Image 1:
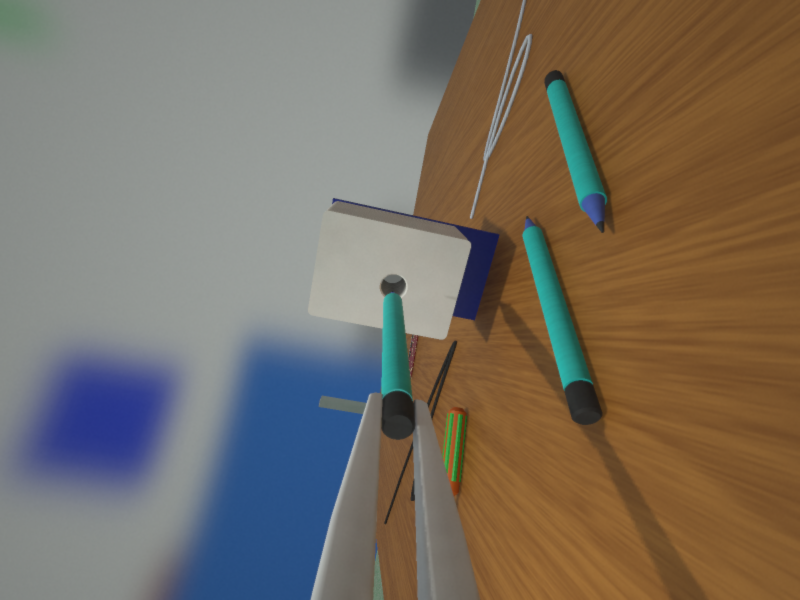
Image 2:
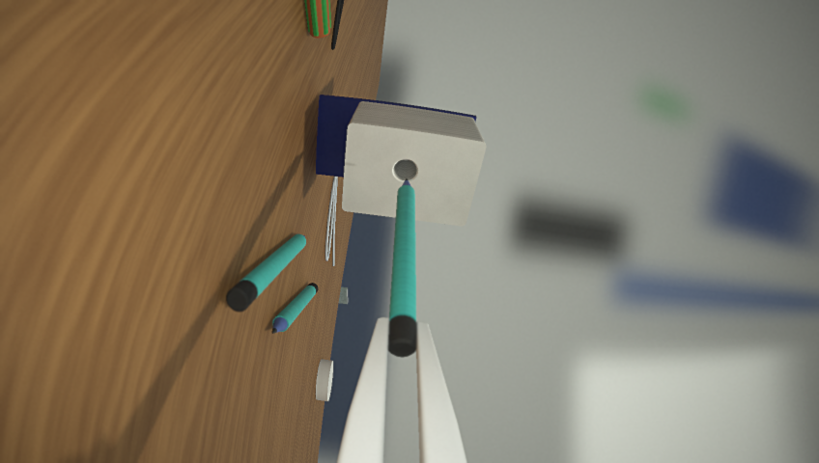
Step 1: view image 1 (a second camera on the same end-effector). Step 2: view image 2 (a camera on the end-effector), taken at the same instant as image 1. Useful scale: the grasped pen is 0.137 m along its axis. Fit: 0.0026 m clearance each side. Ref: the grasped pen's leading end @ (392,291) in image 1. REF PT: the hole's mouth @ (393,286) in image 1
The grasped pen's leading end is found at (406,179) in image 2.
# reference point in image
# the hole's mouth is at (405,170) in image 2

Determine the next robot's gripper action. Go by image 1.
It's lined up and straight, so guide it straight in.
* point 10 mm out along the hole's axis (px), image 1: (393,291)
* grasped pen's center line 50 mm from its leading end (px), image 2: (405,220)
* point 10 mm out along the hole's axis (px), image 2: (405,177)
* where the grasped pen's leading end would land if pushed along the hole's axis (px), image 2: (406,171)
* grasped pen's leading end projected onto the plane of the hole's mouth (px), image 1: (392,286)
